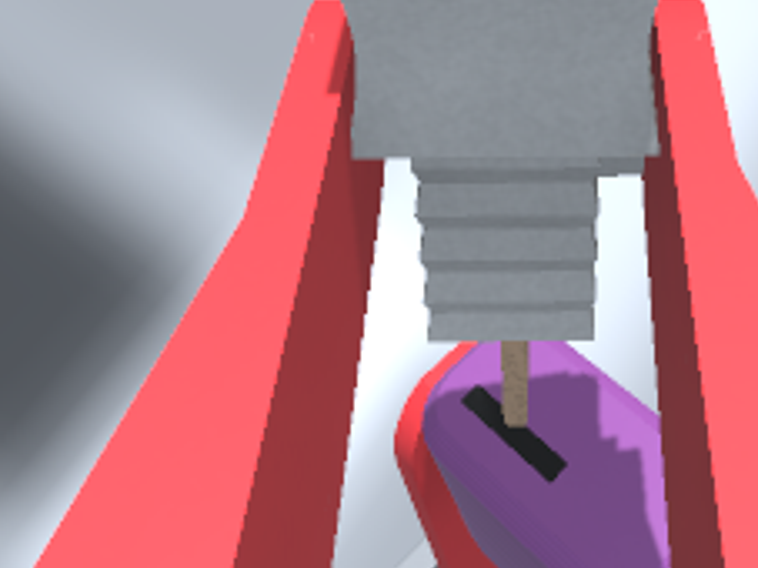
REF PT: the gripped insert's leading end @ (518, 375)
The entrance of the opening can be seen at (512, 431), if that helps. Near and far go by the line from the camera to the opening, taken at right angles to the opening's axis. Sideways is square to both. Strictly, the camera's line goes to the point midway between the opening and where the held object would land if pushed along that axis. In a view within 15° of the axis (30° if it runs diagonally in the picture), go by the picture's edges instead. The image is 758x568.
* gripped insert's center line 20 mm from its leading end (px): (514, 251)
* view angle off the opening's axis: 34°

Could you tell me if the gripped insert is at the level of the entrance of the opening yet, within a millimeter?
no
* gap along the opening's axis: 13.9 mm
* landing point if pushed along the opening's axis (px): (546, 447)

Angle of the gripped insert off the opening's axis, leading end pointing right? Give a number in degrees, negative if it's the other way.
-12

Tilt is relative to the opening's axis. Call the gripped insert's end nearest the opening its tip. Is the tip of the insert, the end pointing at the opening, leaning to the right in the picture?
No

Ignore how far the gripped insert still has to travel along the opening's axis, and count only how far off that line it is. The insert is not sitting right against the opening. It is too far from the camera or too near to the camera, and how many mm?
Too near to the camera, by 3.8 mm.

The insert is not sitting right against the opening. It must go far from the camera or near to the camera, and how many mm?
Far from the camera, by 3.8 mm.

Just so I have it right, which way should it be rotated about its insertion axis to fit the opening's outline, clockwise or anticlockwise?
Anticlockwise

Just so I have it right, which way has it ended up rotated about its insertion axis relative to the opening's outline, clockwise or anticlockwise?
Clockwise

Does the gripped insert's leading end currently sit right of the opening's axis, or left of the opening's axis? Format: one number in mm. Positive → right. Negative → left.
2.8

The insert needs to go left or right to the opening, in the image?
Left
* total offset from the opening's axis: 4.7 mm
